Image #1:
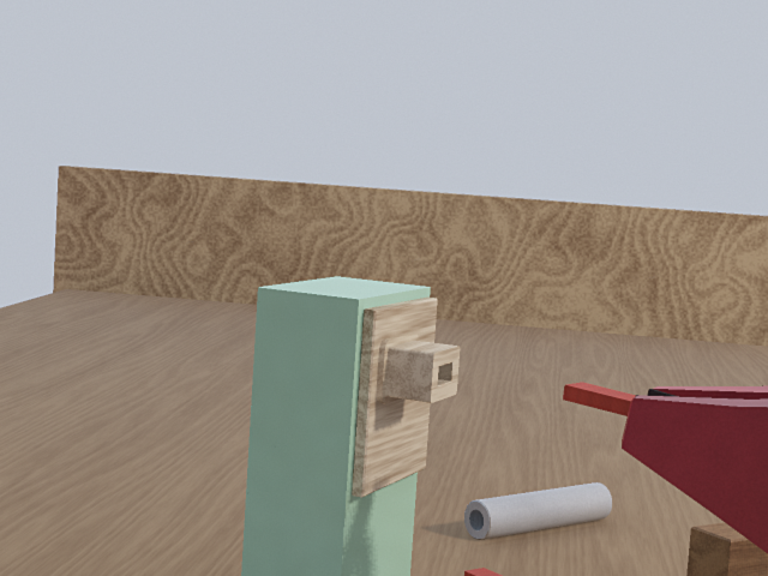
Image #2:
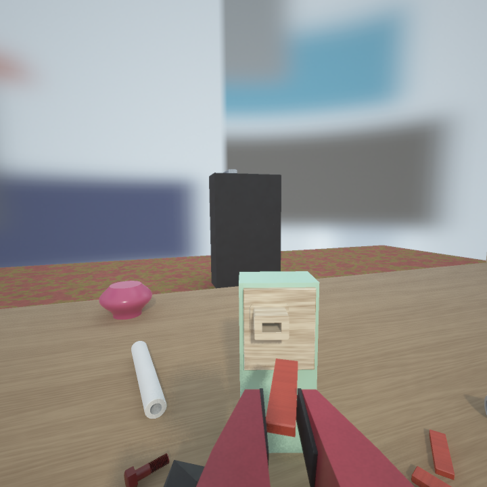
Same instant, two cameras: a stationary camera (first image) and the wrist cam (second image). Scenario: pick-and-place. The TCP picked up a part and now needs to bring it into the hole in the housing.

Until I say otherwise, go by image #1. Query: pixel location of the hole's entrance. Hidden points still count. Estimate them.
[445, 374]

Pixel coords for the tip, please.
[571, 390]

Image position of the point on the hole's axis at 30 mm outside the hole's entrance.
[550, 388]

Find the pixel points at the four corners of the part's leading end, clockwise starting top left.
[564, 385], [579, 383], [578, 395], [562, 397]

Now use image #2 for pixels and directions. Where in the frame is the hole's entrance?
[271, 327]

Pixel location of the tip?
[286, 363]

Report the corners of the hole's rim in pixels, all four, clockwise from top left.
[262, 323], [281, 323], [281, 332], [262, 332]

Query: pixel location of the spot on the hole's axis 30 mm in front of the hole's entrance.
[278, 357]

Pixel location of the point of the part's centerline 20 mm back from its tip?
[283, 398]

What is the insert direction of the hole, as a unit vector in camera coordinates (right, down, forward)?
[0.00, -0.12, 0.99]

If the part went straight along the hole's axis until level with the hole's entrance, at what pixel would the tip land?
[276, 328]

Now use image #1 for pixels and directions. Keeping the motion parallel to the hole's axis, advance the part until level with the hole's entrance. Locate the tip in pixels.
[449, 373]

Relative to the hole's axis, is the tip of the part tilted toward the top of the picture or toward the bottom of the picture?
Up

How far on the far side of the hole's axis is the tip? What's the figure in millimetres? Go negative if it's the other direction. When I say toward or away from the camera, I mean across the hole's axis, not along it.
2.7

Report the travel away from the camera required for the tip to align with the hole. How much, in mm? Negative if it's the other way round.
-2.7

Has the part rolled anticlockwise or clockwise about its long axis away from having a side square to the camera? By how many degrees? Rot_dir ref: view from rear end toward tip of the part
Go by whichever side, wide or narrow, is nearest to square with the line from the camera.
12 degrees anticlockwise

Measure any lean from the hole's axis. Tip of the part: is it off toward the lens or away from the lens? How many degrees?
Away from the lens, 11°

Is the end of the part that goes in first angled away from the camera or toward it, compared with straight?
away

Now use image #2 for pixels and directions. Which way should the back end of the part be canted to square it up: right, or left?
It should be canted right.

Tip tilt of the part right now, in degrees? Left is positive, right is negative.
-13°
